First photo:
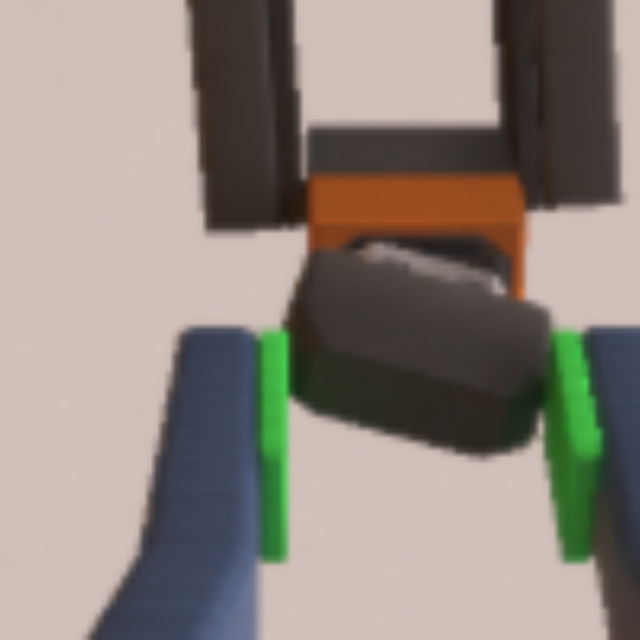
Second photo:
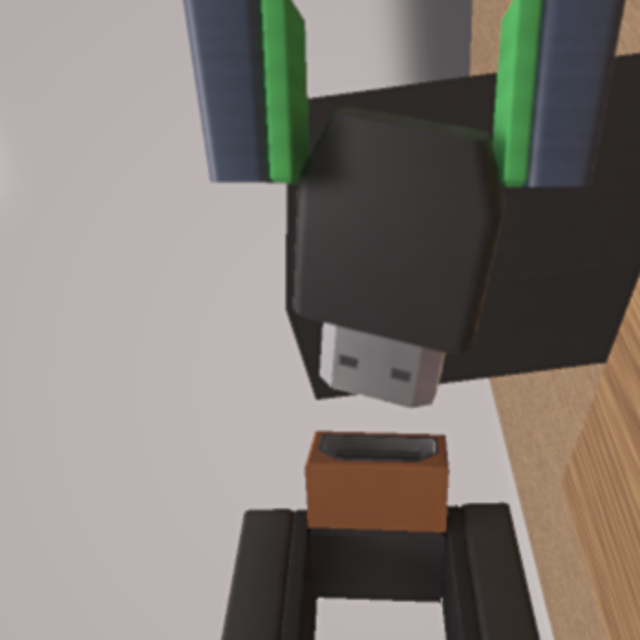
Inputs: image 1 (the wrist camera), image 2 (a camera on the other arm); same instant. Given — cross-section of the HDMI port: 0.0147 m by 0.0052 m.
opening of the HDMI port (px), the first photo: [418, 267]
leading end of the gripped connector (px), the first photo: [428, 283]
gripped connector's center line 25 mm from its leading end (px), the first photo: [408, 383]
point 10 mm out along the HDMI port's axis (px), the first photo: [425, 317]
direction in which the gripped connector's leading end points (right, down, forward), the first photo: [0.12, -0.35, 0.93]
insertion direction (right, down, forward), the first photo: [0.00, -0.47, 0.88]
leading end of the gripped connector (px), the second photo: [376, 389]
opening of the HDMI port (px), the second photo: [378, 447]
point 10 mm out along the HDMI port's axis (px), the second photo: [378, 379]
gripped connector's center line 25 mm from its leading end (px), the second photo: [404, 174]
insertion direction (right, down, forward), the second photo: [-0.01, 0.90, 0.44]
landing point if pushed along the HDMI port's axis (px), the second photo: [376, 461]
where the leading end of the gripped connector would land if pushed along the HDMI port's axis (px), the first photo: [421, 233]
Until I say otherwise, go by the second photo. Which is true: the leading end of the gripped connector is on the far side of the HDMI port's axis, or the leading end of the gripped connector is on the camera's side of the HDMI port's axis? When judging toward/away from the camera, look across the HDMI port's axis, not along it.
camera's side
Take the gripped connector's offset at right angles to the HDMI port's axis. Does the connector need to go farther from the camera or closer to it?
Farther from the camera, by 3 mm.
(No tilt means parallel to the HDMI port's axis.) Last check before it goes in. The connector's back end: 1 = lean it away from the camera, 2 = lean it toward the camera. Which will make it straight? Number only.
1
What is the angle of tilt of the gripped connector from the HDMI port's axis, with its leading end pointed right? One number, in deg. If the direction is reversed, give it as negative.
-6
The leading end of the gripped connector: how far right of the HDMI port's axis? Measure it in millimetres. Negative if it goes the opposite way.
0
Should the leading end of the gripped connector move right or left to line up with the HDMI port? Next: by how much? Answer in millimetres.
0 mm
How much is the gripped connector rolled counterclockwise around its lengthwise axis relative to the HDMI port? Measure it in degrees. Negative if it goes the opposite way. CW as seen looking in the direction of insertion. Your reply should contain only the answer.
-13
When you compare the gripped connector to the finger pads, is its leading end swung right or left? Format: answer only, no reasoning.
left
